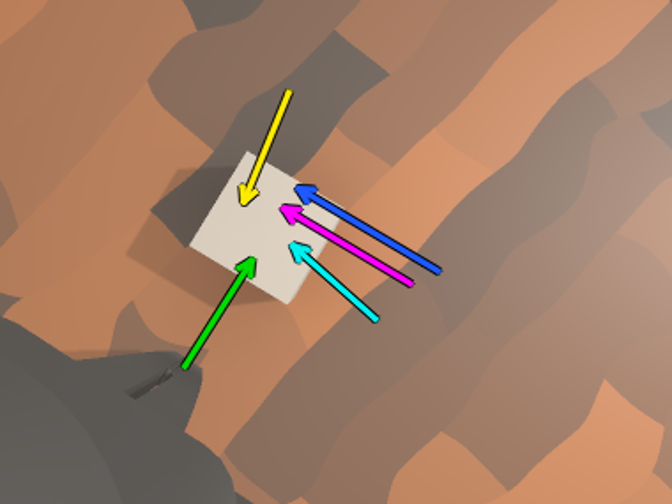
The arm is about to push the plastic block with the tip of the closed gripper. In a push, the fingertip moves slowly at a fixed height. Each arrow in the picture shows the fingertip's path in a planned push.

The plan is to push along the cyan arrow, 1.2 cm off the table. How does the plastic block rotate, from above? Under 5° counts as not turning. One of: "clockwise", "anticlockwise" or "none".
none
